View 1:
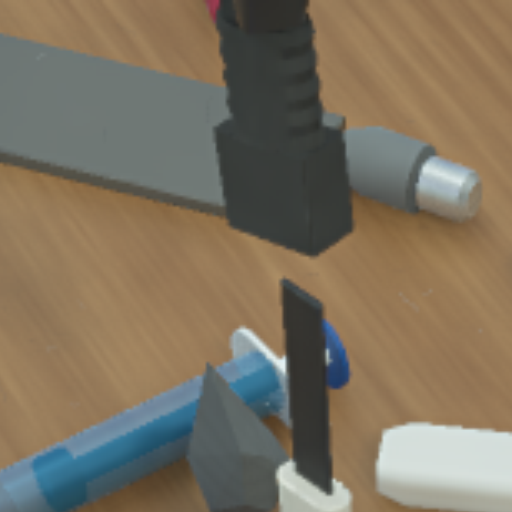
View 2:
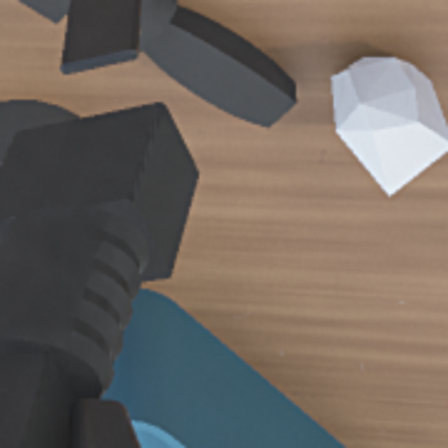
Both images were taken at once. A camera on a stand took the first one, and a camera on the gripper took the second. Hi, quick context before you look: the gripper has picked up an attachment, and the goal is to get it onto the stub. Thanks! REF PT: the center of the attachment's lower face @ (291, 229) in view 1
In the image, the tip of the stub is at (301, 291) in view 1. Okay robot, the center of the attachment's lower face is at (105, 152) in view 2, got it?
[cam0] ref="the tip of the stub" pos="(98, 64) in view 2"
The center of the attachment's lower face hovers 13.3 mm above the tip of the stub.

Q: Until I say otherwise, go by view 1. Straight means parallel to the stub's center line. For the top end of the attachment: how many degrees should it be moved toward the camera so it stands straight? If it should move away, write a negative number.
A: +9°
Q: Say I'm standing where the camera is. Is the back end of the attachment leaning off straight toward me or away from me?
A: Away
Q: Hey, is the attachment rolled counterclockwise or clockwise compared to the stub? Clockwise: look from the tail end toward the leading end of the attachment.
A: Counterclockwise
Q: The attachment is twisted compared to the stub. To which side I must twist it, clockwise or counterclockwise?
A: Clockwise
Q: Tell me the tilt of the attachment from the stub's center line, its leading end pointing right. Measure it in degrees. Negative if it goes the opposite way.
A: 3
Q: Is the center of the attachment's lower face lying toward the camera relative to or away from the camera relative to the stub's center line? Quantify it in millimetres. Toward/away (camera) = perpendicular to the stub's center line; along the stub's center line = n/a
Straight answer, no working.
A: 2.2 mm toward
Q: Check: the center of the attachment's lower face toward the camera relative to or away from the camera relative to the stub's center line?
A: Toward
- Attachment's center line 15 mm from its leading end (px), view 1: (278, 134)
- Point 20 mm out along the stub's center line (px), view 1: (294, 181)
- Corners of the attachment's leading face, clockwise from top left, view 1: (225, 227), (268, 198), (356, 230), (314, 260)
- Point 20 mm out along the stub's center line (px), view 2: (85, 181)
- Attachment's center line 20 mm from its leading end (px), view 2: (58, 282)
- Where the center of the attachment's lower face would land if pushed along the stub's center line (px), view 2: (112, 77)
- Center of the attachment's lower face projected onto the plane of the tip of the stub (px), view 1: (295, 300)
